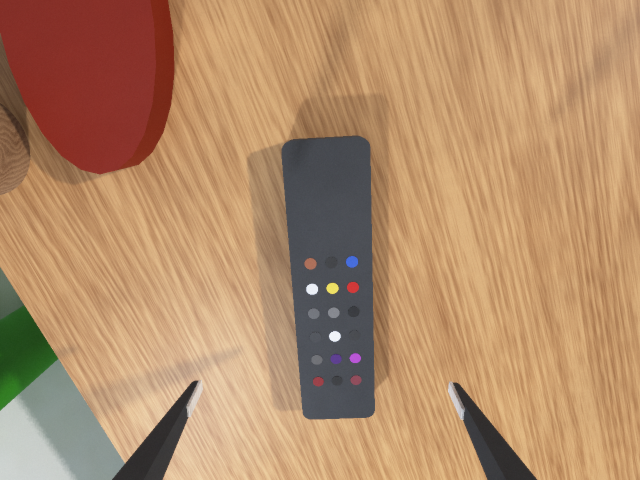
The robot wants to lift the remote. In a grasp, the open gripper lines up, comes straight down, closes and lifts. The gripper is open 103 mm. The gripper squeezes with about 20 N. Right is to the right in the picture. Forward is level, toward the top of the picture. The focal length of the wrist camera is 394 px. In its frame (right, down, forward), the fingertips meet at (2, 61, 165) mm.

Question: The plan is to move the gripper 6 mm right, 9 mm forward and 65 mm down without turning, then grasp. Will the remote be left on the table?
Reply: Yes.
